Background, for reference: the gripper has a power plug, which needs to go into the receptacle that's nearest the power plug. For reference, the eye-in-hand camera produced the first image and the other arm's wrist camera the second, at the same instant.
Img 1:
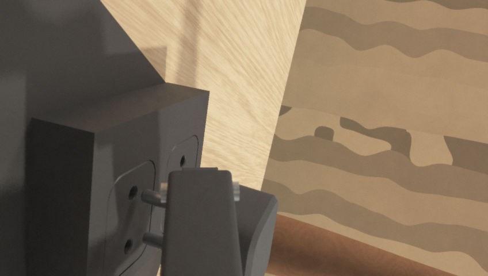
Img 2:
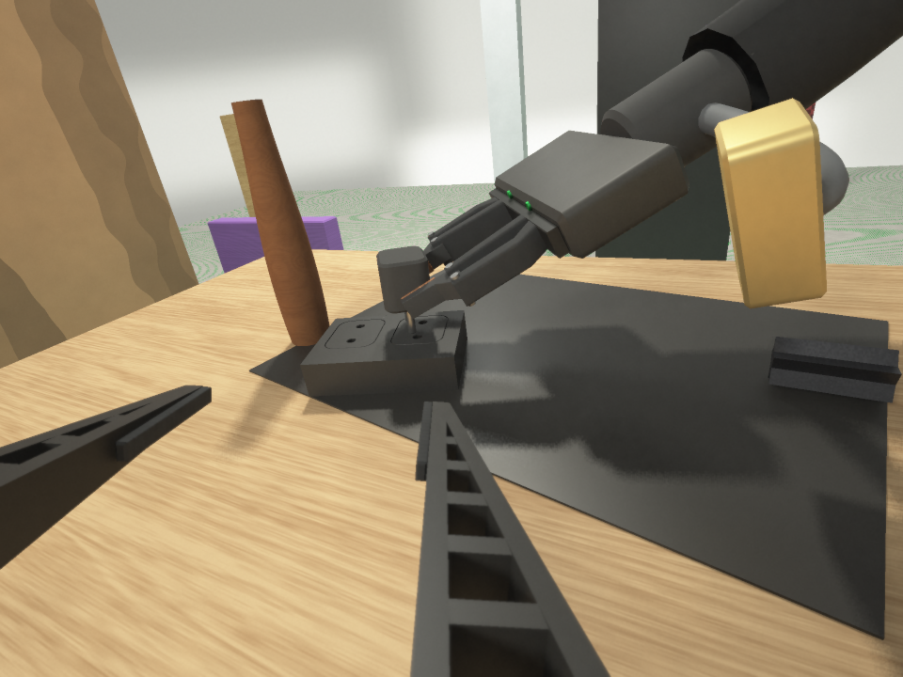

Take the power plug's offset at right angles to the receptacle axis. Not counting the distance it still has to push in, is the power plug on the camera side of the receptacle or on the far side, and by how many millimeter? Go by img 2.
On the far side, 1.5 mm.
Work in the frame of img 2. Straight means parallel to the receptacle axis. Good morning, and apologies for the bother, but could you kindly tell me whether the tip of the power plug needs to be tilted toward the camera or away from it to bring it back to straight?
Away
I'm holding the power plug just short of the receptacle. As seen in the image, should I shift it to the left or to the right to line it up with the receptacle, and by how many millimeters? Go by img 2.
To the right, 5.0 mm
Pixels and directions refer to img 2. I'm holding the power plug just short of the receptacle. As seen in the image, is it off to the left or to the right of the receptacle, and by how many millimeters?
To the left, 5.0 mm
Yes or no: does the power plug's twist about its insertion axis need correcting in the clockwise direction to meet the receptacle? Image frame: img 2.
Yes
